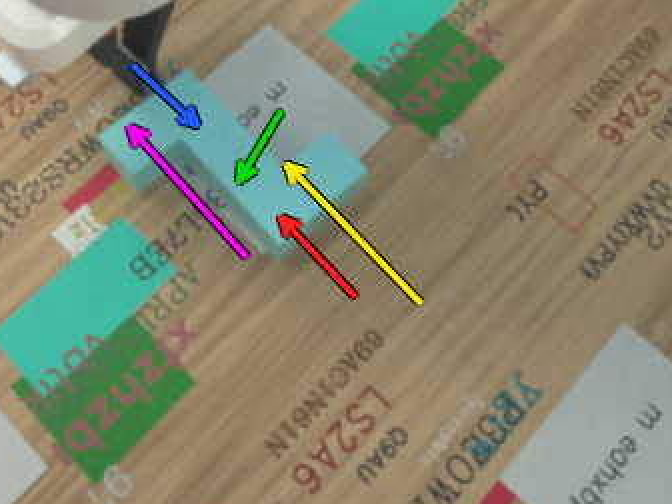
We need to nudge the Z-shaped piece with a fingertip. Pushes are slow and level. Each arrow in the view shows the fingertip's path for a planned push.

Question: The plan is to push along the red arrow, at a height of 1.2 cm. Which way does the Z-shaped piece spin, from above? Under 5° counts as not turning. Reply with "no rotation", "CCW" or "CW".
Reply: no rotation
